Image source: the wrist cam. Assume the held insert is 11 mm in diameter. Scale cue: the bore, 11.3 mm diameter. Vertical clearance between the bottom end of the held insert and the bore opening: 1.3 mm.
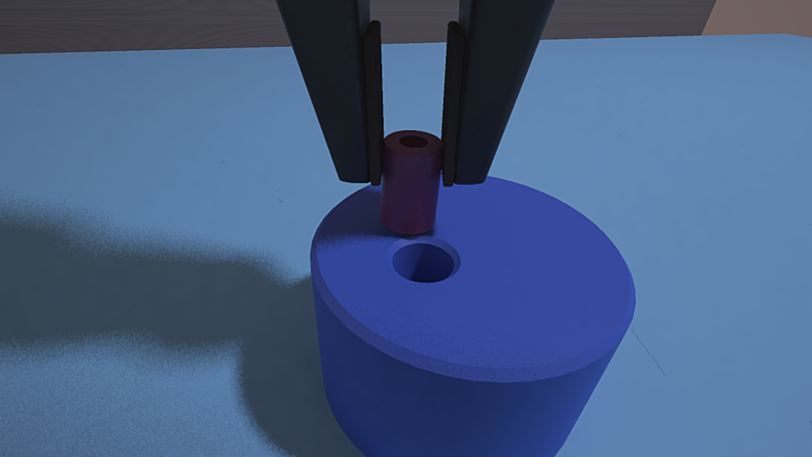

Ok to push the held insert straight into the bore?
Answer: Not yet. Shift the held insert 3.6 mm right and 10.6 mm toward the camera. Then slide it straight in.
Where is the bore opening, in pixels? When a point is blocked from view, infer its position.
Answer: (423, 257)
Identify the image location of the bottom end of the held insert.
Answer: (408, 217)
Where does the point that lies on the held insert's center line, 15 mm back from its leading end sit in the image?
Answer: (413, 148)
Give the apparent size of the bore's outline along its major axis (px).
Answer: 63 px
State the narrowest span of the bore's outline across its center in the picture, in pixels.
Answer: 39 px
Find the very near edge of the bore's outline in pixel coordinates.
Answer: (422, 278)
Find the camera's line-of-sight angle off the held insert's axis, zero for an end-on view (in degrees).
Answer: 55 deg
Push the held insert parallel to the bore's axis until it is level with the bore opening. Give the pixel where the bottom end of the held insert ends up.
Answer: (407, 223)
